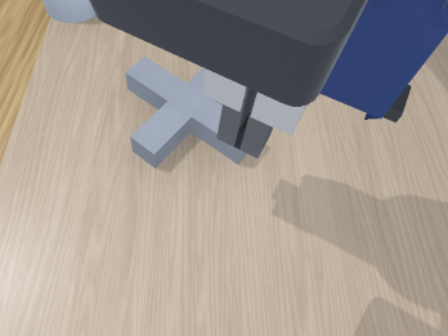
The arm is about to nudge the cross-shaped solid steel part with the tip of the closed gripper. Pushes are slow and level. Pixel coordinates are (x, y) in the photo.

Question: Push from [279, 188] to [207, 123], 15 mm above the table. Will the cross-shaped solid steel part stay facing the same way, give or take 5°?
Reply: Yes
